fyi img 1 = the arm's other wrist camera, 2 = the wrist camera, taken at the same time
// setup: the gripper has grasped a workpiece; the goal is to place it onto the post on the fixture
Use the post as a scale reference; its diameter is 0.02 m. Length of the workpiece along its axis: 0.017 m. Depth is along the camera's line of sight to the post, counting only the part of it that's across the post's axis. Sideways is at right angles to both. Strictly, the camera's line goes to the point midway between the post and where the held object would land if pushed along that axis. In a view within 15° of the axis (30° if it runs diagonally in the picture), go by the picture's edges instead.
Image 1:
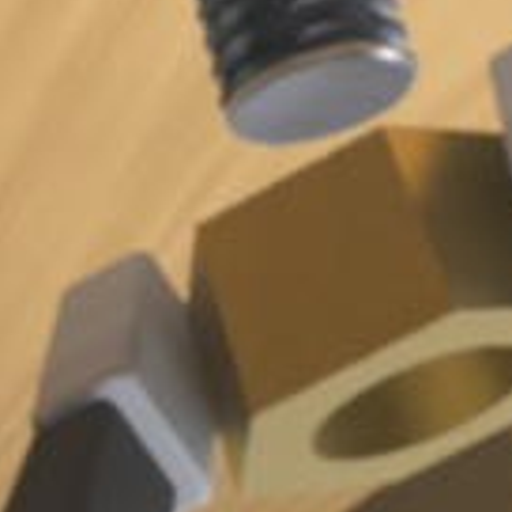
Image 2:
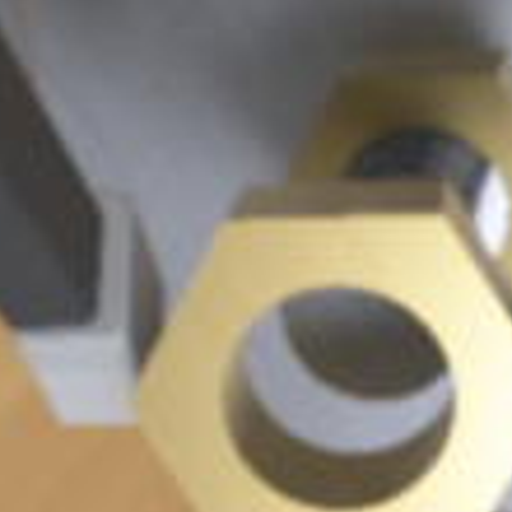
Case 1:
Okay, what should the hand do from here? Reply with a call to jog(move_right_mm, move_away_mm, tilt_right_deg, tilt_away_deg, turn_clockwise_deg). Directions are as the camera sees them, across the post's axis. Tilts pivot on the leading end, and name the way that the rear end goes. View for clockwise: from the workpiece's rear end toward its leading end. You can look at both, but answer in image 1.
jog(0.3, 0.9, -4, 5, 0)
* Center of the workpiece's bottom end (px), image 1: [356, 225]
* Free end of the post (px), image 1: [323, 102]
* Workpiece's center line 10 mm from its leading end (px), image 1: [394, 327]
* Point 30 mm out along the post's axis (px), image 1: [416, 420]
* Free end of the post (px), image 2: [373, 315]
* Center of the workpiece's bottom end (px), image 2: [353, 348]
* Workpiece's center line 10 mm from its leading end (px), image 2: [345, 377]
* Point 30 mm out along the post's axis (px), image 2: [322, 424]
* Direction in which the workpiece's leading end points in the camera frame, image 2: [0.00, -0.22, 0.98]
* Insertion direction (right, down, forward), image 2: [0.09, -0.28, 0.95]
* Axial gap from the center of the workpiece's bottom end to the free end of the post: 13 mm
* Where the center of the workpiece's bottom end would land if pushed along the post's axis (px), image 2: [372, 306]
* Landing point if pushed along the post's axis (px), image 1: [320, 100]
